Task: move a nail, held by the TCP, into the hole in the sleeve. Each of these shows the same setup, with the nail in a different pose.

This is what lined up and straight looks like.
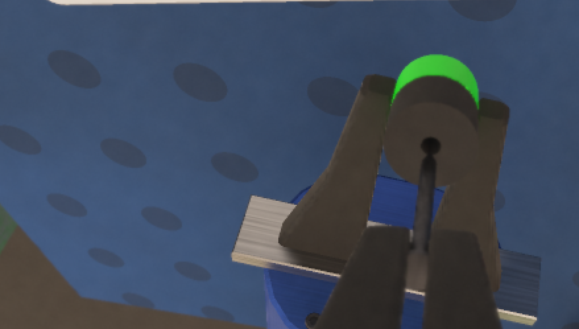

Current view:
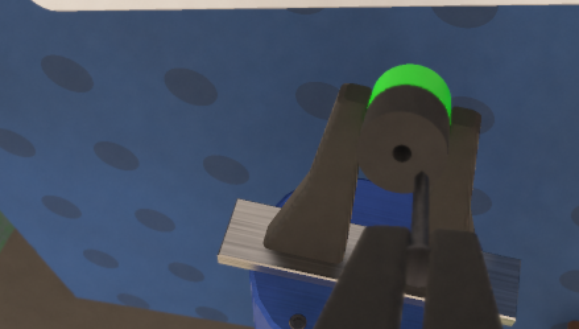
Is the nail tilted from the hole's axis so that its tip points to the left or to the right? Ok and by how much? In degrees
Left, 2 degrees
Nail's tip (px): [421, 171]
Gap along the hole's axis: 6.2 mm
